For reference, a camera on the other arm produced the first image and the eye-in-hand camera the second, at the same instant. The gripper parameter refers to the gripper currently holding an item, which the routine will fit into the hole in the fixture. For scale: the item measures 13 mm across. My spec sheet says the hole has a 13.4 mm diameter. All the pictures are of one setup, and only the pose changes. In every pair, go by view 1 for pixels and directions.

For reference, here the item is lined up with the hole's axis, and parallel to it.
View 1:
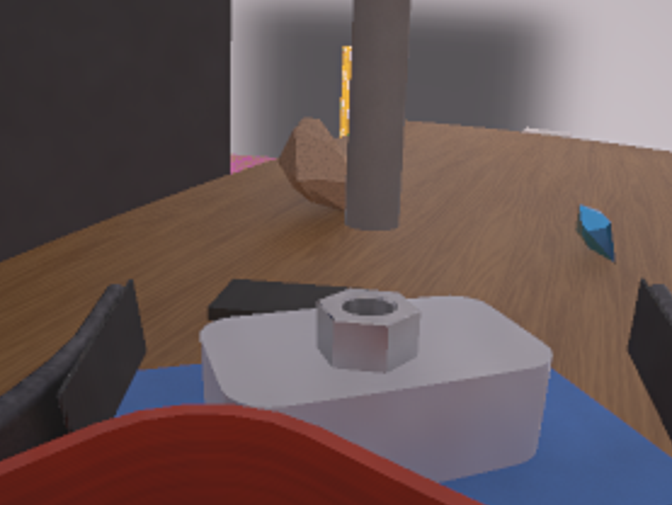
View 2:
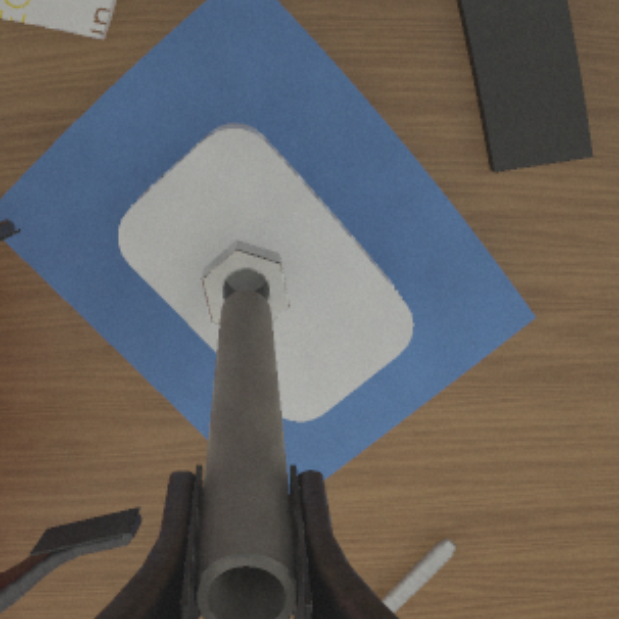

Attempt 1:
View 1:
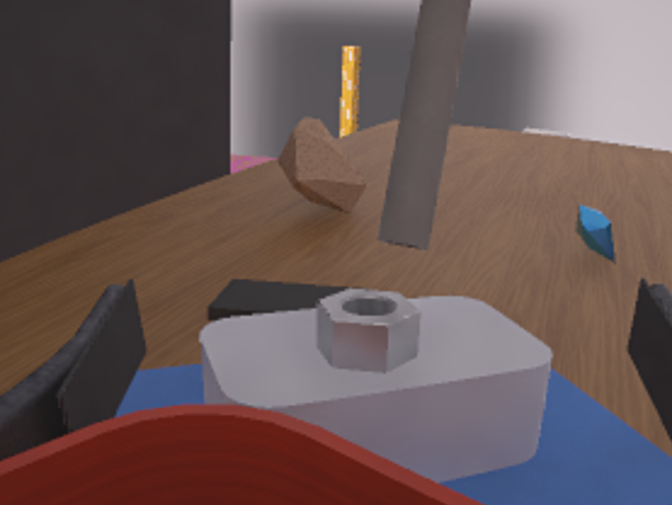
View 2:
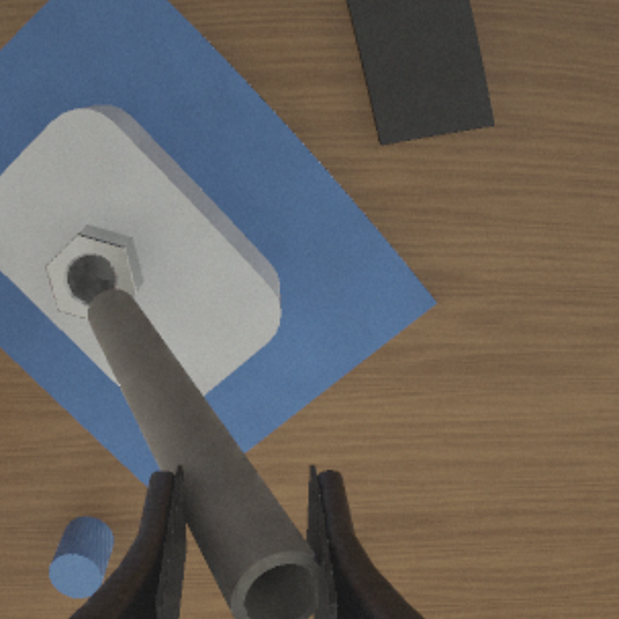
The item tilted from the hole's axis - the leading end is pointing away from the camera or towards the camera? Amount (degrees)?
19° towards

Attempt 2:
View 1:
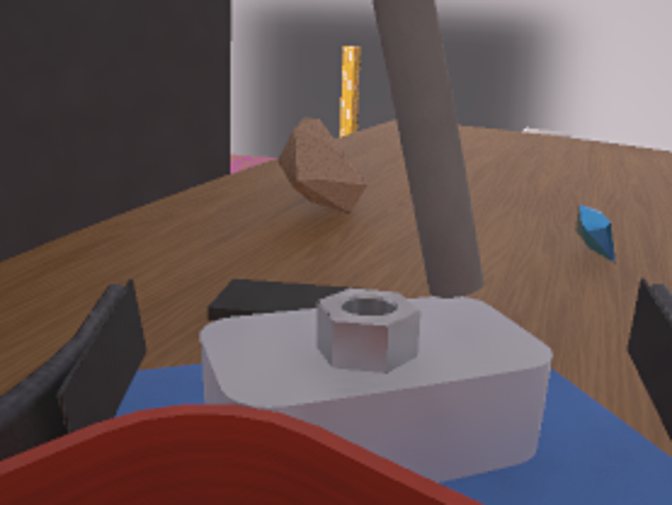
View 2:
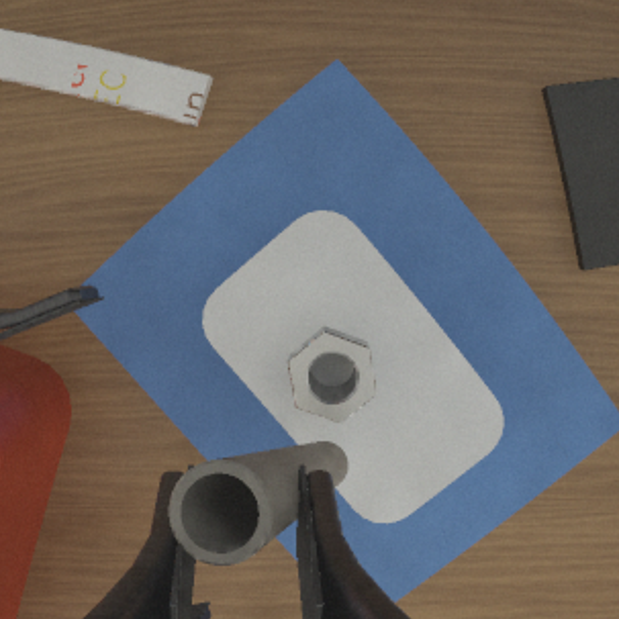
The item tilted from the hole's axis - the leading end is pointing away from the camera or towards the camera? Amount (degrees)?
3° away

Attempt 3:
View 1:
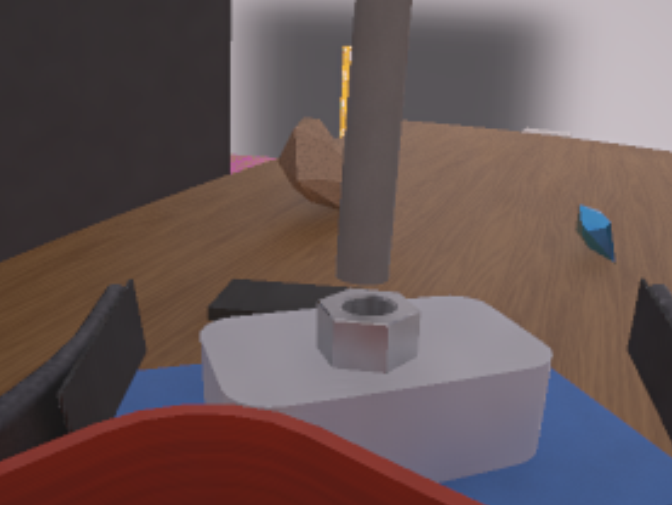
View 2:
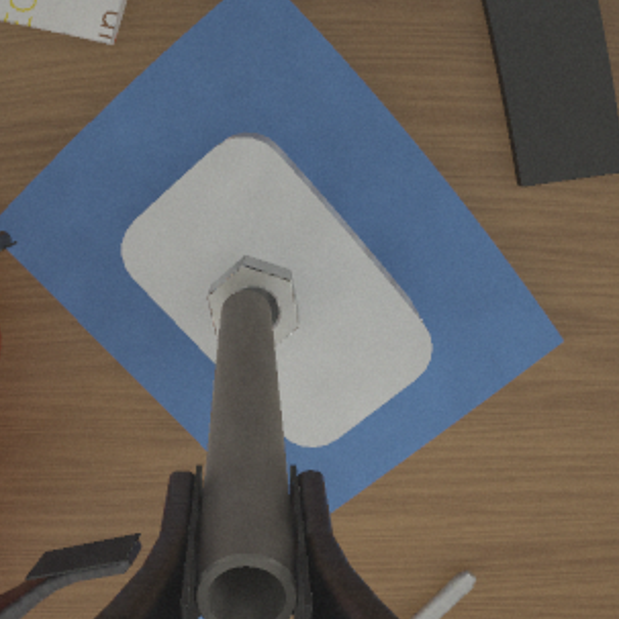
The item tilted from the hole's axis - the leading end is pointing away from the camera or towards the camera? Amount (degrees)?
2° towards
